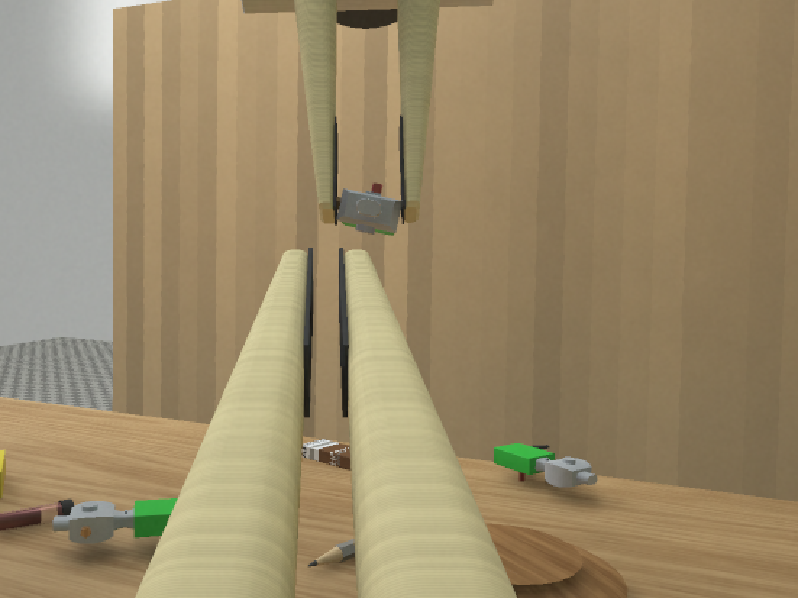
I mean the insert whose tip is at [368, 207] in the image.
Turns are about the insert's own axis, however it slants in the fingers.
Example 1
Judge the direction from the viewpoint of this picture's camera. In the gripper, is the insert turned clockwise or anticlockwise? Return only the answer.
Clockwise
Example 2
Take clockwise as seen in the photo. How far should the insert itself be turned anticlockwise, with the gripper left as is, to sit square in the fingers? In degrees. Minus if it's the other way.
13
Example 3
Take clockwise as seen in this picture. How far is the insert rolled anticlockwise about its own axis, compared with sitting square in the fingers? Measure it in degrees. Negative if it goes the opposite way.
-13
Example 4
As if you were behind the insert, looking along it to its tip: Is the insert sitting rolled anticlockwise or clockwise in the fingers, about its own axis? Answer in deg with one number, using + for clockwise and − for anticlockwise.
-13
